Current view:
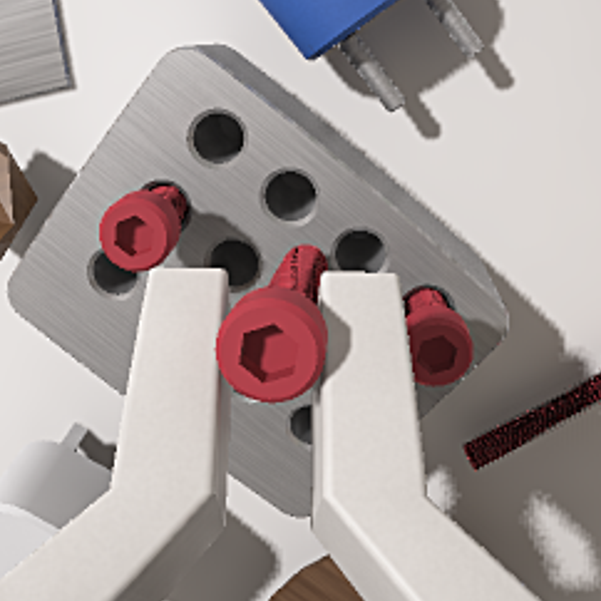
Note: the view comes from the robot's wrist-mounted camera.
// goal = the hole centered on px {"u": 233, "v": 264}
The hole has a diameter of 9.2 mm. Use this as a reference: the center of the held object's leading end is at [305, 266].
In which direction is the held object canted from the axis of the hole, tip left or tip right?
Right

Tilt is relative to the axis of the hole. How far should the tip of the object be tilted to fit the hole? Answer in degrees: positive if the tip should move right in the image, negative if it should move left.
-3°

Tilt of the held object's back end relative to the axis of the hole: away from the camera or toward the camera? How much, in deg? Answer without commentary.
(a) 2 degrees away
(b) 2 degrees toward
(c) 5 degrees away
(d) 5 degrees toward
d

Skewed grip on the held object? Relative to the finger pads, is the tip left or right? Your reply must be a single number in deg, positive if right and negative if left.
7

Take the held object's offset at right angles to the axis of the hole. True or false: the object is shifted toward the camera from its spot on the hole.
True

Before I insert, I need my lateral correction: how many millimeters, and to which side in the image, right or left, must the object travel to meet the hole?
12.2 mm, left

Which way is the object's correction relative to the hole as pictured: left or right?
Left

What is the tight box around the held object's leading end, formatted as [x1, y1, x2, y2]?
[283, 244, 327, 287]

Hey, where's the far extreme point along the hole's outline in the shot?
[225, 286]

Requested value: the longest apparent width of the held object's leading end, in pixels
44 px

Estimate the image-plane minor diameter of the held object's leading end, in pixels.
43 px

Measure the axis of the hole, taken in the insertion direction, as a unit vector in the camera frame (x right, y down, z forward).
[0.11, -0.40, 0.91]

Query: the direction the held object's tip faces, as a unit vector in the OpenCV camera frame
[0.13, -0.31, 0.94]

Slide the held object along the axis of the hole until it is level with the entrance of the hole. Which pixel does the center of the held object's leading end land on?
[307, 255]
